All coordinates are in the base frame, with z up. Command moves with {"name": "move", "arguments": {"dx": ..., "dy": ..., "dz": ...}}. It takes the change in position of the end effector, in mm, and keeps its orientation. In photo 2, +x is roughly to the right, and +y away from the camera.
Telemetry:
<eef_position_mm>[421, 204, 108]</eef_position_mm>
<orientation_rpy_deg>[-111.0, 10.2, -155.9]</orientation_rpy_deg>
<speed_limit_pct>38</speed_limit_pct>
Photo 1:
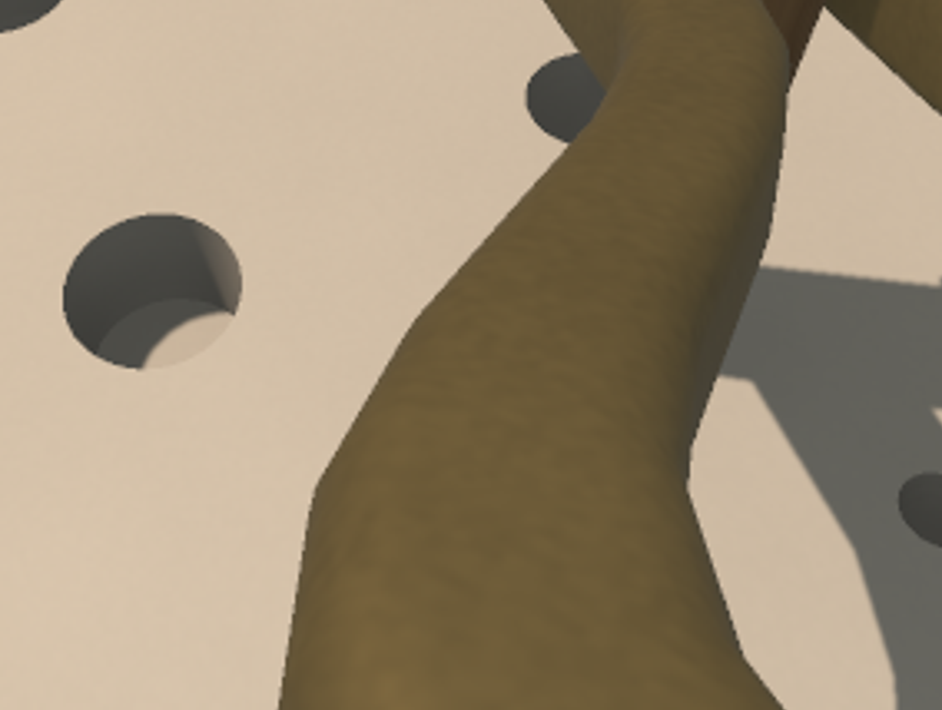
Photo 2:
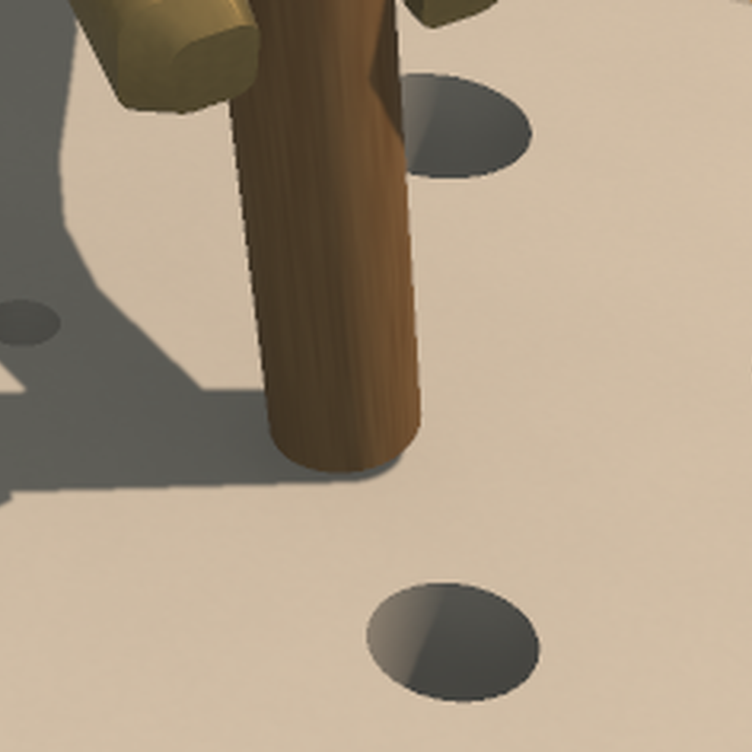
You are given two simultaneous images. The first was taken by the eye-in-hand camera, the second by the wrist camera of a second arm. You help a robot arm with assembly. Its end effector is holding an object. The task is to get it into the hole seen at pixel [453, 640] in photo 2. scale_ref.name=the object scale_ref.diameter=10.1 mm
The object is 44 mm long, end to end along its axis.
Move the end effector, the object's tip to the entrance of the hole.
{"name": "move", "arguments": {"dx": 6, "dy": -19, "dz": -1}}
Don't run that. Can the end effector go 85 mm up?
{"name": "move", "arguments": {"dx": 0, "dy": 0, "dz": 85}}
